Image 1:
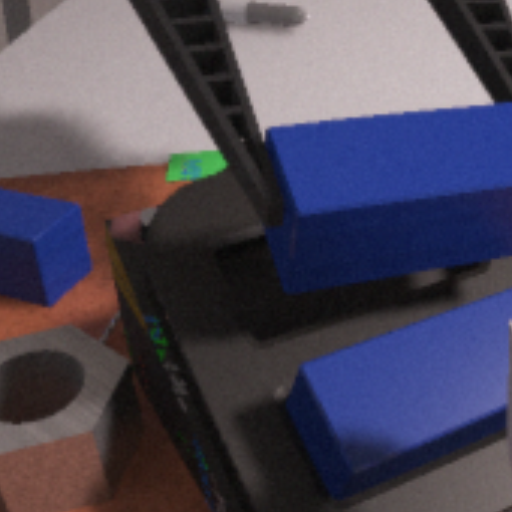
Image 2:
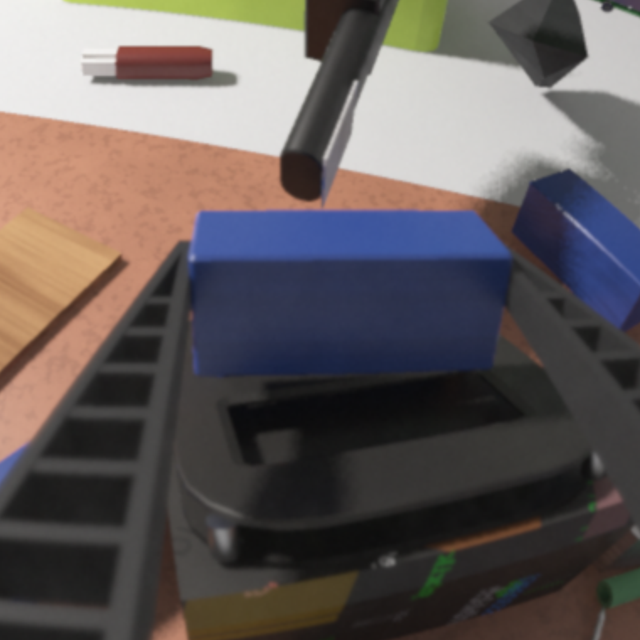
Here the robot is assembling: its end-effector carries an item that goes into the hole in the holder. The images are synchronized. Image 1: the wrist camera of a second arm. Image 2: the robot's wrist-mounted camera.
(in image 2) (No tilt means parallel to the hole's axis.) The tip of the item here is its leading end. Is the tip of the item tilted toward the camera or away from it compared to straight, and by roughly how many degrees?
Away from the camera, 7°
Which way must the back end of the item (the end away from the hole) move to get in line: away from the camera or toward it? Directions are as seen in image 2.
Away from the camera
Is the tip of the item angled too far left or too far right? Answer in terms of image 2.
Too far left
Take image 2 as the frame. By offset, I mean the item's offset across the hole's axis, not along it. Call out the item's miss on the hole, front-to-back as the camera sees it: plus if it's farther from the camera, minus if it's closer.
+2.2 mm
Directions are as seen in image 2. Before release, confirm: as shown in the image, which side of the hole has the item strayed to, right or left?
Left
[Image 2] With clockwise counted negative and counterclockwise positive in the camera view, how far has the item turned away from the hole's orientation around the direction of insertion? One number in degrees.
-10°
